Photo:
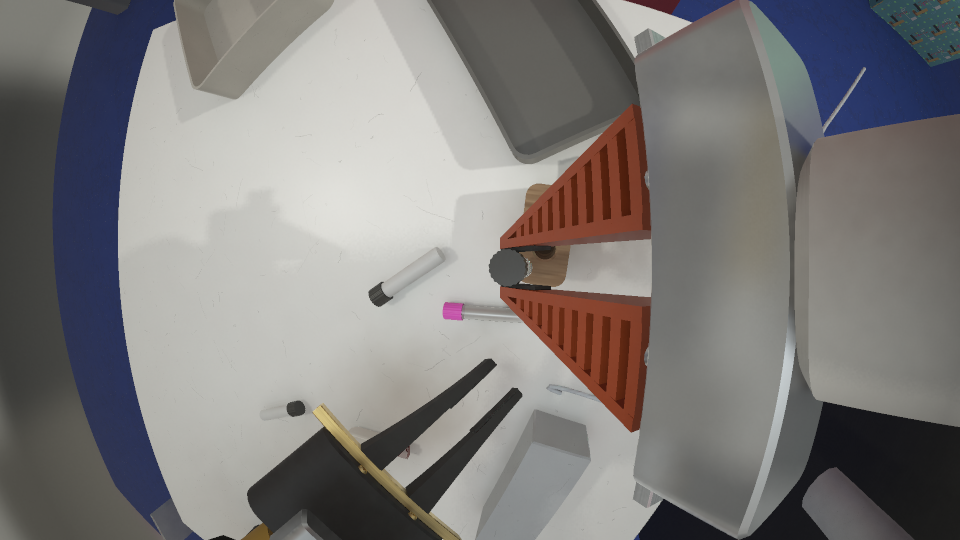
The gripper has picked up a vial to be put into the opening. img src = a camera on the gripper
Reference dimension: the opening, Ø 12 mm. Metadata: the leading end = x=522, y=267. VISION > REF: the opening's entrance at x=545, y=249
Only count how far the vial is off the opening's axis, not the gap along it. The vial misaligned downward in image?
Yes
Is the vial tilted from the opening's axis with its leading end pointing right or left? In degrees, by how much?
2° right
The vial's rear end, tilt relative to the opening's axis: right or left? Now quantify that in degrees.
2° left
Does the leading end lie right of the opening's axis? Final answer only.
no
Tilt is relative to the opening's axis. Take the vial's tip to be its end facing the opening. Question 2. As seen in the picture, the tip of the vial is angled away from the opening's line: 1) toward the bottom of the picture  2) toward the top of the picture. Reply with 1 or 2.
1
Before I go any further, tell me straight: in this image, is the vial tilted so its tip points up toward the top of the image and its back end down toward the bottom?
No
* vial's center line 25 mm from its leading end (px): x=516, y=267
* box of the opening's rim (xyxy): [534, 238, 555, 259]
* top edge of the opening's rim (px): x=545, y=238
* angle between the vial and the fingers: 34°
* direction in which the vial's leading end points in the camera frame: [0.21, -0.01, 0.98]
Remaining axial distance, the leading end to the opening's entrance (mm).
Hard to tell when looking along the axis: probably 0 to 19 mm. A look from the side would help.
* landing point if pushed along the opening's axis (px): x=522, y=265
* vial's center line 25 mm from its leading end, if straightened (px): x=518, y=276
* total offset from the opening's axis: 15 mm
